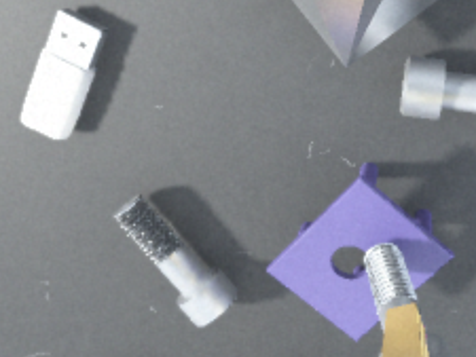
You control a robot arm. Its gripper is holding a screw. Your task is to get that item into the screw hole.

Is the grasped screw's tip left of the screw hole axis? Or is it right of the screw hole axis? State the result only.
Right
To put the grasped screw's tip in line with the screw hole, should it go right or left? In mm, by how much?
Left, 8.1 mm
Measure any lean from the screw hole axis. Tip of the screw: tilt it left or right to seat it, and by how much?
Right by 17°
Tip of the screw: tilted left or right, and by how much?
Left by 17°
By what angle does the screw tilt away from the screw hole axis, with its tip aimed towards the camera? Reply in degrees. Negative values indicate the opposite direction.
8
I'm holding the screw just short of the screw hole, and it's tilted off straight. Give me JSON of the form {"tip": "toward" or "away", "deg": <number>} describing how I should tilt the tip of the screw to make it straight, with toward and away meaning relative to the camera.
{"tip": "away", "deg": 8}
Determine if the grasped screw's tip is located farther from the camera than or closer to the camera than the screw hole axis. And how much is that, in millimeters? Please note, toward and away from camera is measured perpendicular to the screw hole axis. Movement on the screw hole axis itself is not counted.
Closer, 4.4 mm
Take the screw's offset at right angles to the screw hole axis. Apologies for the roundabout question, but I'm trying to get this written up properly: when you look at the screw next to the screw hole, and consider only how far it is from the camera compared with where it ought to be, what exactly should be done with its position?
Move it farther from the camera
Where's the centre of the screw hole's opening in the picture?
(350, 262)
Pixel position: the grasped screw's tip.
(382, 256)
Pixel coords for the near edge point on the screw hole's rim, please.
(352, 245)
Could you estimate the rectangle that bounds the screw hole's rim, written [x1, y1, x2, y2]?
[330, 245, 369, 279]
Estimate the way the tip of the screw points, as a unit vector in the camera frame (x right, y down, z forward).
[-0.20, -0.50, 0.84]
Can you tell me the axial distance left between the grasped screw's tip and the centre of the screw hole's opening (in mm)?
1.6 mm
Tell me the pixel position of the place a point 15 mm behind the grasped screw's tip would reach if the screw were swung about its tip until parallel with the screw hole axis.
(378, 291)
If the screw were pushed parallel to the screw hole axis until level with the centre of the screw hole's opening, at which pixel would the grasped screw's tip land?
(382, 253)
